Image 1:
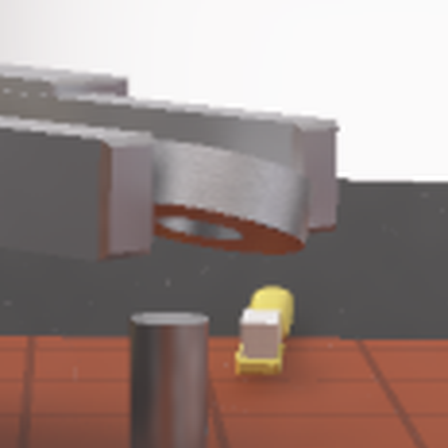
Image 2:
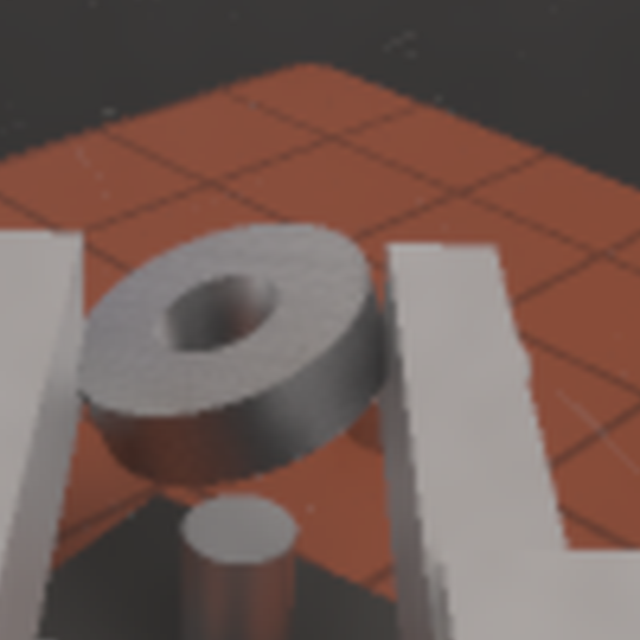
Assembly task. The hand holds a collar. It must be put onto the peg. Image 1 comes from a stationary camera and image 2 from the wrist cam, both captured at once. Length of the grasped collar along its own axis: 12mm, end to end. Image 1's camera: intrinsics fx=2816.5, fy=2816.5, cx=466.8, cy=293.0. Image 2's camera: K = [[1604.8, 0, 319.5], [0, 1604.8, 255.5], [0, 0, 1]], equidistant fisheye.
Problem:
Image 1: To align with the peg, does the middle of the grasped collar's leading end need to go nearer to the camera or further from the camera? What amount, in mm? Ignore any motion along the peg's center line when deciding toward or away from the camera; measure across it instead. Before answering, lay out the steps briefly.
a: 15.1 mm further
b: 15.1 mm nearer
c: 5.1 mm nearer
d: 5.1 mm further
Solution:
Image 1: leading end at [199, 228], peg at [169, 318]
Image 2: leading end at [245, 383], peg at [239, 528]
Let g be the gap along the axis, d the offset away from image 1's camera, and s the offset to the right in image 1
s ≈ 5.3 mm
In image 1 it looks 16.8 mm out along the axis: 0.99 g + 0.16 d = 16.8
In image 2 it looks 0.3 mm across the axis (right is positive): -0.75 d - 0.67 s = 0.3
Solving: g = 17.8 mm, d = -5.1 mm
Answer: d
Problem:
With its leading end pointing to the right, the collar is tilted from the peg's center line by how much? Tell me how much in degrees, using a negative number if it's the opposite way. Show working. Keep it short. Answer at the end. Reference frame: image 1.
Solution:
Leading end at [199, 228]
10 mm back along its center line: [209, 176]
If it were straight, that would be at [200, 174]
The difference has a component of 9.3 px to the right
At about 5.42 px/mm, that's 9.3 / 5.42 = 1.7 mm
Its top leans asin(1.7 / 10) = 10° that way, so its leading end points to the left
Answer: -10
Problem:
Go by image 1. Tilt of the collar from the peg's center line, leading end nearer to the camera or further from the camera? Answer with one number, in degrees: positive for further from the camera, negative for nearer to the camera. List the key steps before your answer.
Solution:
If it were straight, the collar would be seen about 83° from end-on
It's seen about 100° from end-on
Its top leans 100 - 83 = 17° further from the camera, so its leading end points nearer to the camera
Answer: -17
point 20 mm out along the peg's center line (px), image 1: [171, 213]
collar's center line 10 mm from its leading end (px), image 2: [220, 322]
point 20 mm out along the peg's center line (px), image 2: [242, 400]
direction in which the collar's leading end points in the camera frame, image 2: [0.29, 0.81, 0.51]
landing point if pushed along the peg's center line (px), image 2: [242, 495]
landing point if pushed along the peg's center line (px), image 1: [198, 323]
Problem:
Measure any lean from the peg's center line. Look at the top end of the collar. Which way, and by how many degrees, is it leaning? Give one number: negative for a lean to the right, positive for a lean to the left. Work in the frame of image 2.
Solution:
+19°
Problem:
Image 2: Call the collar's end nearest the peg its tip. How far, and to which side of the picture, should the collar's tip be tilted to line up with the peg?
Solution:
19° to the left
